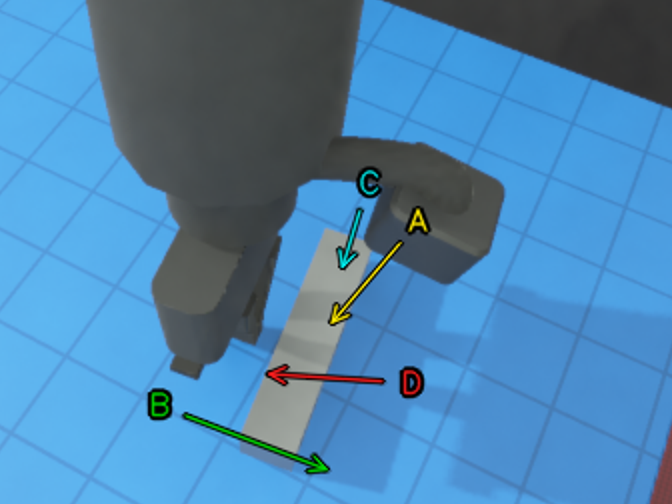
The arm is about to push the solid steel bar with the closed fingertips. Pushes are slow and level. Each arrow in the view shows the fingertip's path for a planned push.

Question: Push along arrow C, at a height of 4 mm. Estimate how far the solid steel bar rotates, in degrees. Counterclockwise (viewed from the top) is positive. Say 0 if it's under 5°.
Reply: 0
